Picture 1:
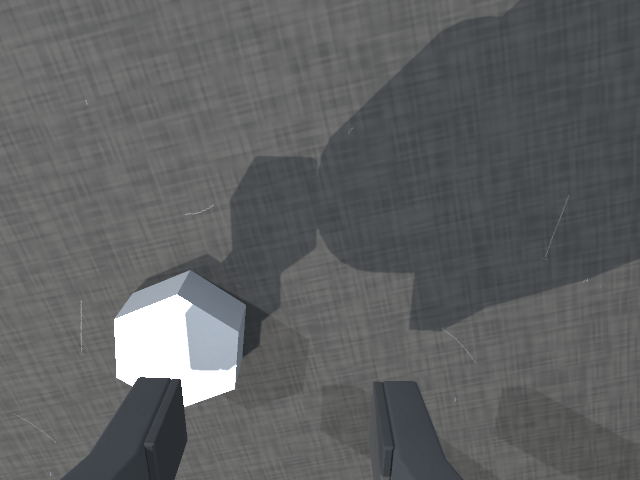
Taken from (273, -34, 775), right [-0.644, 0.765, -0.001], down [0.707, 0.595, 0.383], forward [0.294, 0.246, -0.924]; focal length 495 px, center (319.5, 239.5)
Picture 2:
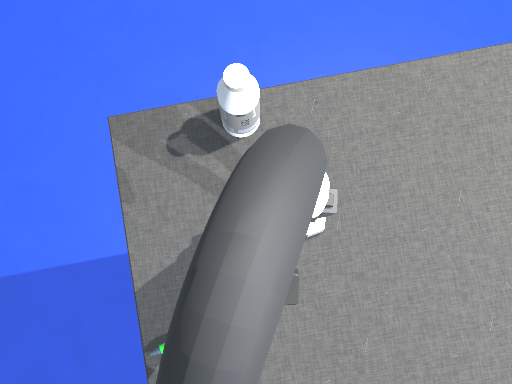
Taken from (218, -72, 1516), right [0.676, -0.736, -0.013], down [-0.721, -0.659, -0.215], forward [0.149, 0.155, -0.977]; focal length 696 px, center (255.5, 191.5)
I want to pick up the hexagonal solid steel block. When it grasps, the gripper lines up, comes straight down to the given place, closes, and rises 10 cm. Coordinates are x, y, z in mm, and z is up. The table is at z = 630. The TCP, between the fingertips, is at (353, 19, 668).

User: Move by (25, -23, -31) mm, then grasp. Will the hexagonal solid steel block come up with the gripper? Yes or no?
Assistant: Yes

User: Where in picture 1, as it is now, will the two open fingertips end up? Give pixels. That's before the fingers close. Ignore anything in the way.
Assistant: (108, 354) and (261, 356)

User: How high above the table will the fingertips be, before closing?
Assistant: 7 mm

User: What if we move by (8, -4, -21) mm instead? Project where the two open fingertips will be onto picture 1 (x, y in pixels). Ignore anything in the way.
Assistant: (177, 372) and (338, 375)

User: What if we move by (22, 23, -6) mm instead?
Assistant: (211, 476) and (376, 478)

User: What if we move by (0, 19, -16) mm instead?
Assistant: (248, 404) and (410, 406)
